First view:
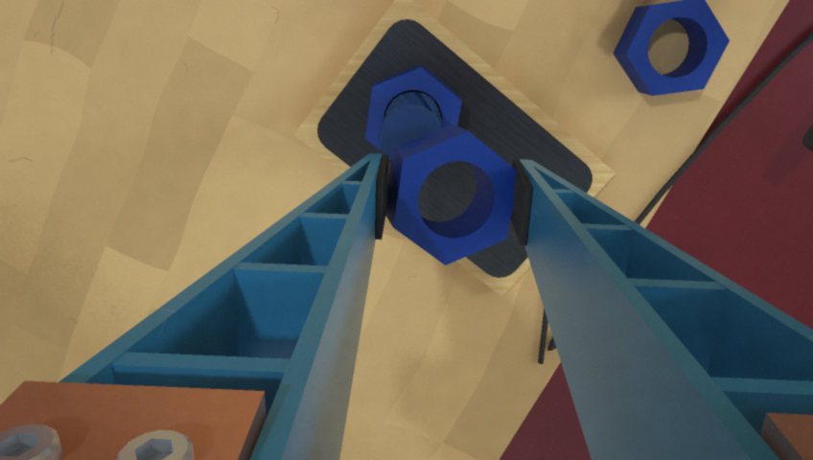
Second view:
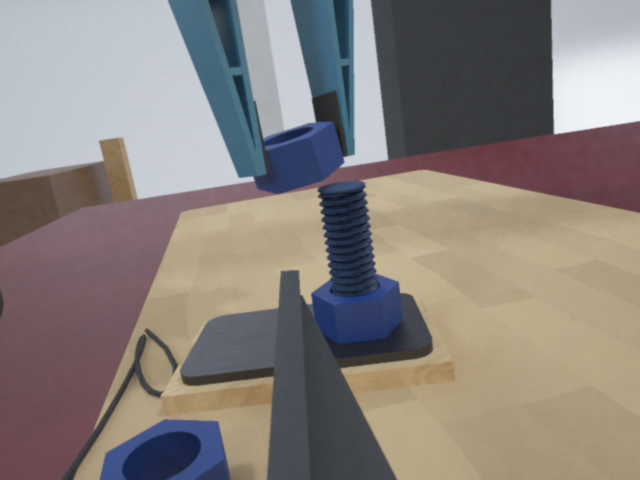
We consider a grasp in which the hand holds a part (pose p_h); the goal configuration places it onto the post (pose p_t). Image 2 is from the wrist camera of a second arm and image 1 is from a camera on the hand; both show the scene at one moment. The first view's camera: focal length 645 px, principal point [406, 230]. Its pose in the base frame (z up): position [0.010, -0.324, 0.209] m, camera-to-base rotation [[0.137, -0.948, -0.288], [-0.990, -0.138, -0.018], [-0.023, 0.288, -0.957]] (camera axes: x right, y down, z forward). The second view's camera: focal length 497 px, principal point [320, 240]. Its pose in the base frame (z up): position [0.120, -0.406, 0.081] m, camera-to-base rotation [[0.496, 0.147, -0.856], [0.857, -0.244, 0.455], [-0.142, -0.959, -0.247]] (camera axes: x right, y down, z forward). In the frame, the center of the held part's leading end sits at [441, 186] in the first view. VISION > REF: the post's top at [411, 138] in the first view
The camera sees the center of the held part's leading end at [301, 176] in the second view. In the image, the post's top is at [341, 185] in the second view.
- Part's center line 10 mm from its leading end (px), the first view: [452, 196]
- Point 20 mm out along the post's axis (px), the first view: [409, 153]
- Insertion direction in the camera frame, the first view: [0.02, -0.29, 0.96]
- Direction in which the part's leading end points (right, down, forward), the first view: [-0.19, -0.27, 0.94]
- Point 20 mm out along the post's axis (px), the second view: [332, 120]
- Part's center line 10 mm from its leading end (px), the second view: [291, 147]
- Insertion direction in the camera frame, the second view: [0.14, 0.96, 0.25]
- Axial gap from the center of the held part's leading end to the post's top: 4.0 mm
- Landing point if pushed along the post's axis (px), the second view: [303, 188]
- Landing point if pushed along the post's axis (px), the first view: [441, 183]
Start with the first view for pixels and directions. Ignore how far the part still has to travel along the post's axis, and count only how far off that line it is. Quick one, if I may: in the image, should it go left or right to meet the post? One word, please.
left
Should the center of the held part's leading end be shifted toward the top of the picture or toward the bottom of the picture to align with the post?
Up
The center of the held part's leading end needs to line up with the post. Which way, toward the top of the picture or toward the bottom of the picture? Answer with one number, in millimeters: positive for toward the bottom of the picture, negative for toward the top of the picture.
-10.7
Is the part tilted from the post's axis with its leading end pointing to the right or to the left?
Left
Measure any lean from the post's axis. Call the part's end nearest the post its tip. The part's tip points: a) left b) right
a
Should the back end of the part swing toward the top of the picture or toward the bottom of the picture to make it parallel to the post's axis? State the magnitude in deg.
0.6° down
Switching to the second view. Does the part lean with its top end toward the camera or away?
toward
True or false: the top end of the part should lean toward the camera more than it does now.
False
